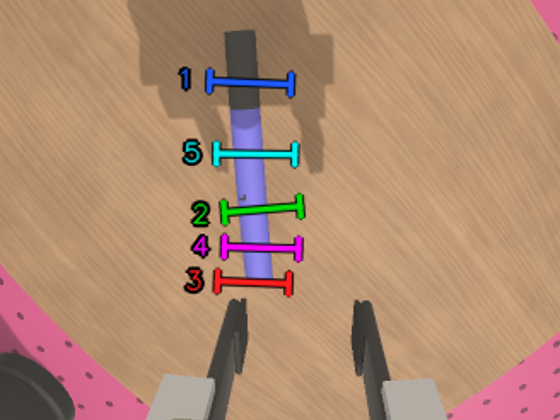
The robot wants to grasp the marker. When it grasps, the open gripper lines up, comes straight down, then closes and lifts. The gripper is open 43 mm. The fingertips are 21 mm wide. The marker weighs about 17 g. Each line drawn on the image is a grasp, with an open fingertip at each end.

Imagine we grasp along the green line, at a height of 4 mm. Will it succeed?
Yes
